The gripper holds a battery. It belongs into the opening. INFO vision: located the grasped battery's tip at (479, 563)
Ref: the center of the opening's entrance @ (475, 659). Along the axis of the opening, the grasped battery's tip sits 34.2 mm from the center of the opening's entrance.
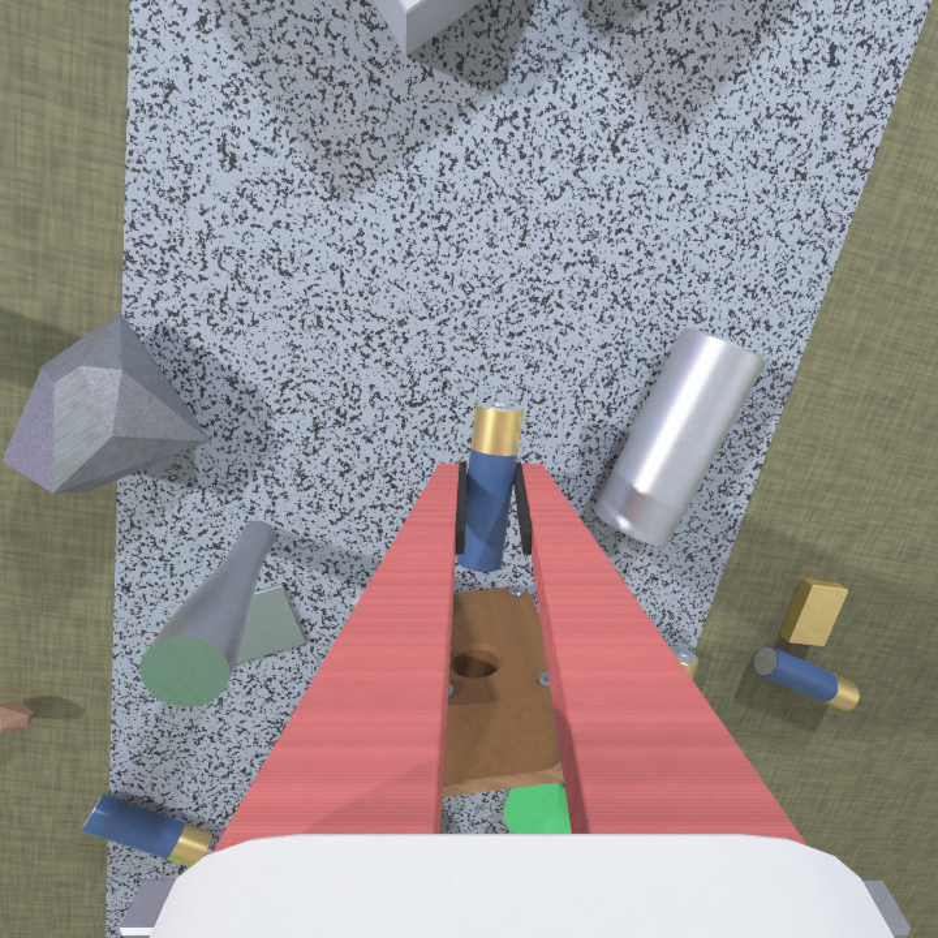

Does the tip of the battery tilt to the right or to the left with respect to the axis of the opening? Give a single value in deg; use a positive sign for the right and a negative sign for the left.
-9.0

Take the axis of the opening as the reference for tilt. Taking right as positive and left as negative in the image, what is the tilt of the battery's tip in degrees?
-9.0°

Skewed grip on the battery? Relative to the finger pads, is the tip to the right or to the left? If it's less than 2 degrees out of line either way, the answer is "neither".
Left

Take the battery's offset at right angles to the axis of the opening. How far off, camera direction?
2.4 mm too far from the camera.

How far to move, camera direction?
2.4 mm toward the camera.

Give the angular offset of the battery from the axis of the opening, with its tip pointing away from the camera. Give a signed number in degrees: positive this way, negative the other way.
-5.3

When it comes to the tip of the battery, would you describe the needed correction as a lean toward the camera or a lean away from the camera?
Away

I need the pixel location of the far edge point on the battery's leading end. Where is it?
(478, 554)

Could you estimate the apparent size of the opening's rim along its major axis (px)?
47 px

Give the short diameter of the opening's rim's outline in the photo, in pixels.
29 px

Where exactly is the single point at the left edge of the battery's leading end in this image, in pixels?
(456, 561)

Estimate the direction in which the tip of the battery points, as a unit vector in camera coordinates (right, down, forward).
[-0.12, 0.96, 0.23]

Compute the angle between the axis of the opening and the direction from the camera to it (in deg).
53.3 degrees

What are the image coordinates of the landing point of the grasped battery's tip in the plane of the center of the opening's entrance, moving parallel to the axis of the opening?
(482, 654)

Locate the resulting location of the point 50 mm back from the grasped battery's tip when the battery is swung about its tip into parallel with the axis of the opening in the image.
(473, 408)
